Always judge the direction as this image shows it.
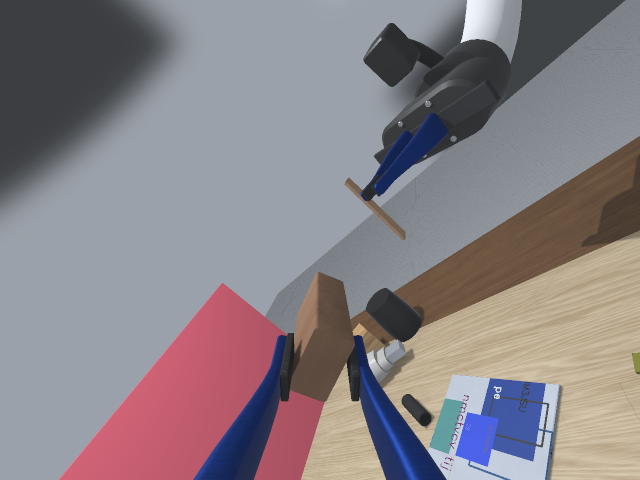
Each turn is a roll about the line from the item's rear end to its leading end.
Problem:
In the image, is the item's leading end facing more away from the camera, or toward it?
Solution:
away
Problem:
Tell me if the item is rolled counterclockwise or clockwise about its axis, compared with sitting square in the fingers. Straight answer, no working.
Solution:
clockwise
